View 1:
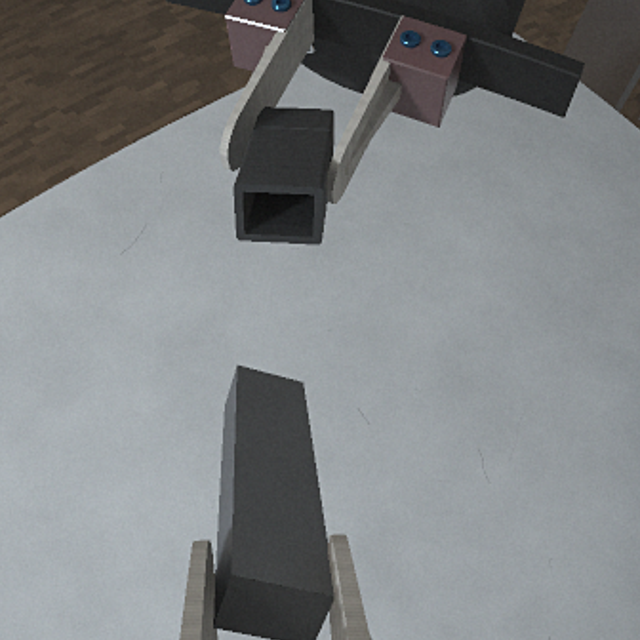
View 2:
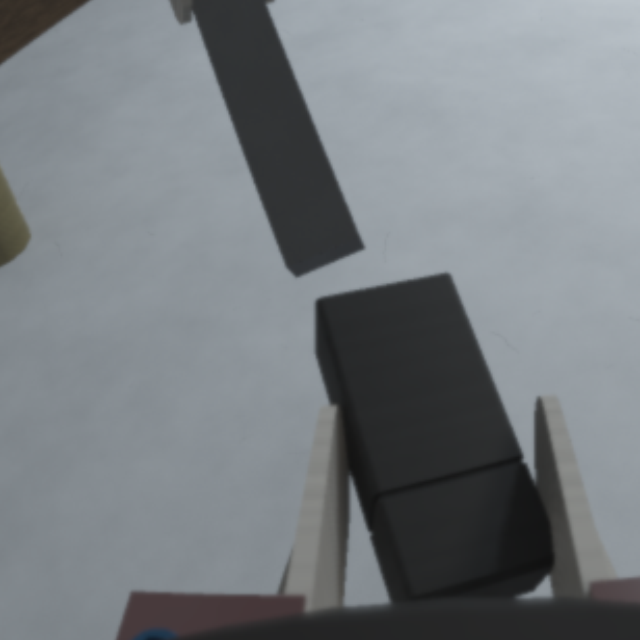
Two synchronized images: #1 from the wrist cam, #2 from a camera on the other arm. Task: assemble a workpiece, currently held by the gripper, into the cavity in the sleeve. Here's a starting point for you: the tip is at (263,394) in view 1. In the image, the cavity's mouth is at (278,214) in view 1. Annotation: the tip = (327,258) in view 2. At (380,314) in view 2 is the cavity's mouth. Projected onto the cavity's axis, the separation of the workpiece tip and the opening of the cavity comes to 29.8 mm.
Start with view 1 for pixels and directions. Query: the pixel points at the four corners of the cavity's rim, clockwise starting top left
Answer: (242,191), (314,195), (313,237), (244,233)
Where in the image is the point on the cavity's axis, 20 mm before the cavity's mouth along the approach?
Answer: (266,267)
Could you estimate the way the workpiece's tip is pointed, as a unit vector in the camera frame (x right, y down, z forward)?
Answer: [-0.05, -0.44, 0.90]
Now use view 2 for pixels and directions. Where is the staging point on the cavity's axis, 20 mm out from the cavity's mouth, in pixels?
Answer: (345,208)
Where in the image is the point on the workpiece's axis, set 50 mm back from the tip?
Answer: (241,36)
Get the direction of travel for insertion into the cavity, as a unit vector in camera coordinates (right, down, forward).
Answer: [0.31, 0.78, -0.54]
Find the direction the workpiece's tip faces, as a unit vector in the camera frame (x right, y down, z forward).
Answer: [0.39, 0.90, -0.20]
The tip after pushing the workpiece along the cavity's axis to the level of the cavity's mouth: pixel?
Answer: (370,398)
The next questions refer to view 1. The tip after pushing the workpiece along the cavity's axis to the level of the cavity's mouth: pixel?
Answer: (280,305)
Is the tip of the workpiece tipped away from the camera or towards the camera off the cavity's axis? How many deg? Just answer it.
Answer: Away, 21 degrees
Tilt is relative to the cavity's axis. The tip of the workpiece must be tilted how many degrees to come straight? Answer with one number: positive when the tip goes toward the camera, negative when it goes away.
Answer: +21°
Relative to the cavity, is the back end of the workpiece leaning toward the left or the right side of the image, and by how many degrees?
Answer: Toward the right side, 5 degrees
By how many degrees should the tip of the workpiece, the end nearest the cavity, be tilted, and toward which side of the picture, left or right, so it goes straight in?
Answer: 5° to the right
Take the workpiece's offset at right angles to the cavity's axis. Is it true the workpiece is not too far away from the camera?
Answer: No
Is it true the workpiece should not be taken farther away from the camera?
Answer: Yes
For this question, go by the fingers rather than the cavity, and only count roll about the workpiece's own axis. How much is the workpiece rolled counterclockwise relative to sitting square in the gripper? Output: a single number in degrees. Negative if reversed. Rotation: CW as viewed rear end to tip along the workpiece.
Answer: -19
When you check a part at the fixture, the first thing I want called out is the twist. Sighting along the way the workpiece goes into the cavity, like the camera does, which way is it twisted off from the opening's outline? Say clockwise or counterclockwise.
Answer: clockwise
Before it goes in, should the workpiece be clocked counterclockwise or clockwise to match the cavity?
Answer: counterclockwise
